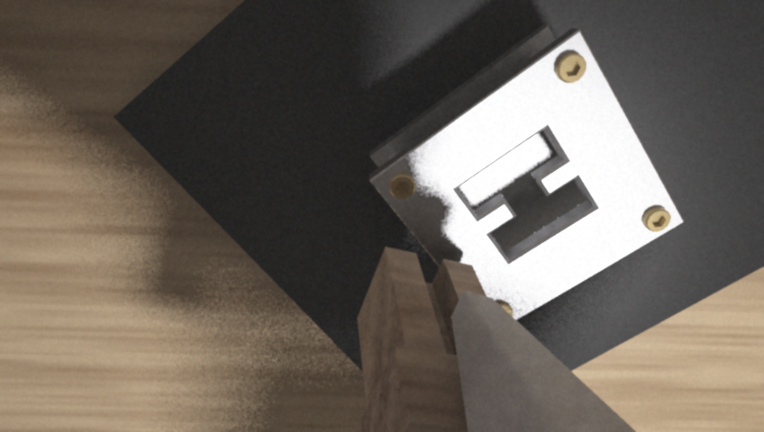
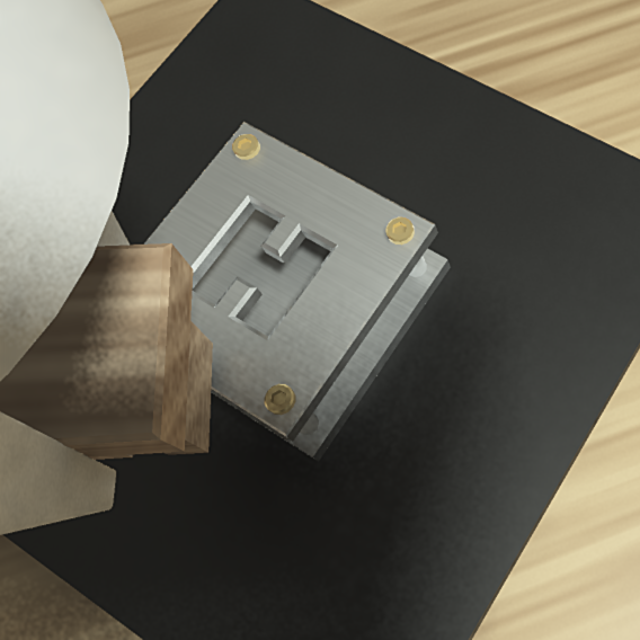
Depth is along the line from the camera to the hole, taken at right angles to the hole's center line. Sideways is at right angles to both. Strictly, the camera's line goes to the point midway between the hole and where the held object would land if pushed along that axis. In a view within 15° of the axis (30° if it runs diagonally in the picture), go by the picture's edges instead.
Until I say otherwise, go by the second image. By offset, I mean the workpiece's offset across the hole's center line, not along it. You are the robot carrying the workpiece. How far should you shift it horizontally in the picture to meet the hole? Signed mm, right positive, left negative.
+16.1 mm
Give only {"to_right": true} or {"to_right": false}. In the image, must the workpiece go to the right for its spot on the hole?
{"to_right": true}
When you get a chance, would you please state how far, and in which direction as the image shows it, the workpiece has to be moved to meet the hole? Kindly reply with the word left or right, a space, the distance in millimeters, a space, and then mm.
right 16.1 mm
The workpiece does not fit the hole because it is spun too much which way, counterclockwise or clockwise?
counterclockwise
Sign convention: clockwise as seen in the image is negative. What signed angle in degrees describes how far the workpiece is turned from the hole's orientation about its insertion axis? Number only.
35
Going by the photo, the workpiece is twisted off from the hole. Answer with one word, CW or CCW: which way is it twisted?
CCW
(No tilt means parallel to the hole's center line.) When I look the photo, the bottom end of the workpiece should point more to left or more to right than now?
right
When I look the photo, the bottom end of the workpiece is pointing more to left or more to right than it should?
left
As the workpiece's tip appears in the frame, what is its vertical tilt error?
Tip tilted up
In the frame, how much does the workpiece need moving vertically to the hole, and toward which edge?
31.3 mm, toward the top edge
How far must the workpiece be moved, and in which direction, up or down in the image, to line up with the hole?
31.3 mm up
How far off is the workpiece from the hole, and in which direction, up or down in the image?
31.3 mm down
